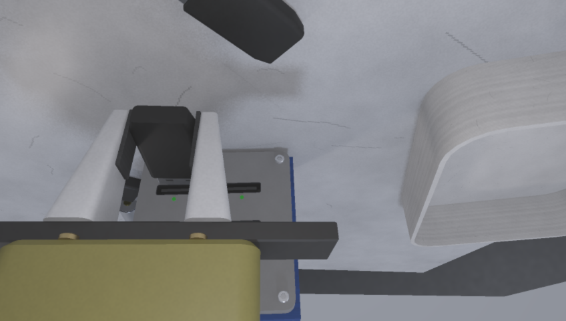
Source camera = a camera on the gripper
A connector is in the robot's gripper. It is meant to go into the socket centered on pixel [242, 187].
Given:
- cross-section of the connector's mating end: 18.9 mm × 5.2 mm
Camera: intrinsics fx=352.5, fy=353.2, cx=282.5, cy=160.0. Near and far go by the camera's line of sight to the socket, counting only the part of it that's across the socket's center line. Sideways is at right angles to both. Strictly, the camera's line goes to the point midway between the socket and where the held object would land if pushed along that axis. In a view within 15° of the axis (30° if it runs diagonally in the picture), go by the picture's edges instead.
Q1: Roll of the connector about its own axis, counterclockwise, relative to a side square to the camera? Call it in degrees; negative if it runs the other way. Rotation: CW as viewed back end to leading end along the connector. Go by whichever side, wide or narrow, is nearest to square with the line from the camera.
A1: -23

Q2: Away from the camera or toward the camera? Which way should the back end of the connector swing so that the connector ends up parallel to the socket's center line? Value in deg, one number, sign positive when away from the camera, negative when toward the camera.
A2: 0

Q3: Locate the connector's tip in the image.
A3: (181, 179)

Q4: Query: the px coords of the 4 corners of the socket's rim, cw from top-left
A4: (224, 183), (260, 182), (260, 192), (223, 192)

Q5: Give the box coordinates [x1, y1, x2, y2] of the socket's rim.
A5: [223, 182, 260, 192]

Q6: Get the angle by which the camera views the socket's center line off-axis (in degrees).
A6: 27°

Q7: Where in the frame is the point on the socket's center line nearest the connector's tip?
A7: (236, 160)

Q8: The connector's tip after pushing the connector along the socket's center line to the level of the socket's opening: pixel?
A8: (195, 205)

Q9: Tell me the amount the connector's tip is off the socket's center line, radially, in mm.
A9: 25.3 mm
